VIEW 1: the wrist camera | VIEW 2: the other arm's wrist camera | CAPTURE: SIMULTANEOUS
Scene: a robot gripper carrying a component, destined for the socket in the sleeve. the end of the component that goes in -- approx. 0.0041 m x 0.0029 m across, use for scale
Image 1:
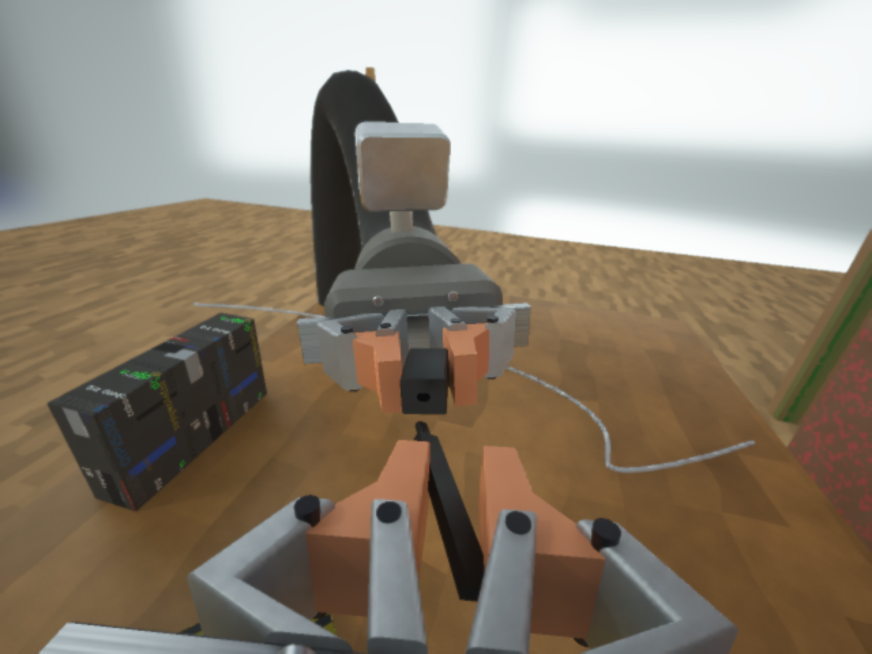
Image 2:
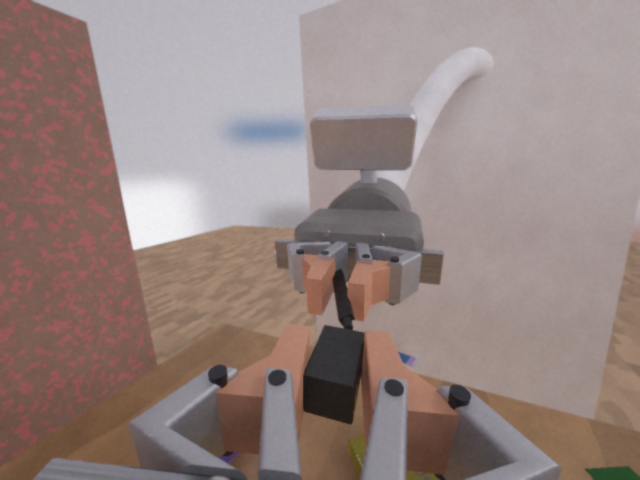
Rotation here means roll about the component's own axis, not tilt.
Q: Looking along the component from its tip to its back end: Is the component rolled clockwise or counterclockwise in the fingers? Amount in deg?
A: Counterclockwise, 27 degrees
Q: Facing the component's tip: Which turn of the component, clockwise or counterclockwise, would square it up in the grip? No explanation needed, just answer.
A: Clockwise
